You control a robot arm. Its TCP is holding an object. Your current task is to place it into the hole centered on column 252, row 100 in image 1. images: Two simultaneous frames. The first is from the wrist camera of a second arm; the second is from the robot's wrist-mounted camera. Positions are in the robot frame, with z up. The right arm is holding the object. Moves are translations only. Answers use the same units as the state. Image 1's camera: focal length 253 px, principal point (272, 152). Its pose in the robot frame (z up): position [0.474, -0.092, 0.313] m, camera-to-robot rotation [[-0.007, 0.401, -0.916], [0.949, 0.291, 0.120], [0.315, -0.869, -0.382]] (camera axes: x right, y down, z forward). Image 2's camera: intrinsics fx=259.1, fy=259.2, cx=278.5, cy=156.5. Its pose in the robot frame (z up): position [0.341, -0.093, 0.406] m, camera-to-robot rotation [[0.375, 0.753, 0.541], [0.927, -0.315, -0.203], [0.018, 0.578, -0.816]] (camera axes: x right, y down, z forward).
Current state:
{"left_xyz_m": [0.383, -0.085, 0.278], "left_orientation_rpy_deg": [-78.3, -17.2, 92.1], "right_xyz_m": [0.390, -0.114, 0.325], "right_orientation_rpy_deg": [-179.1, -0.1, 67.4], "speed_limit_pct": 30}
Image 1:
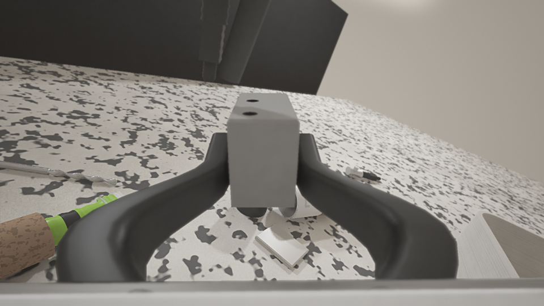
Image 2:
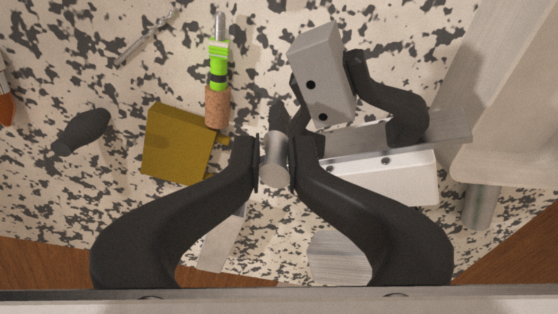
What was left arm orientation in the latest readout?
[-78.3, -17.2, 92.1]
